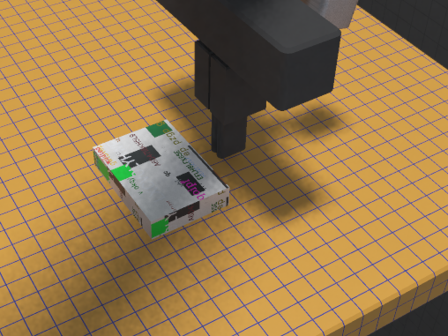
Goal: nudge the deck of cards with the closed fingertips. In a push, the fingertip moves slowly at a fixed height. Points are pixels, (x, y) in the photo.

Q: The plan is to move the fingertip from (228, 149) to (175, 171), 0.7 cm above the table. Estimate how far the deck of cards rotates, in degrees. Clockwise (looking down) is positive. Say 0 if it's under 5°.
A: 0

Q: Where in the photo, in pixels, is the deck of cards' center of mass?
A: (159, 175)
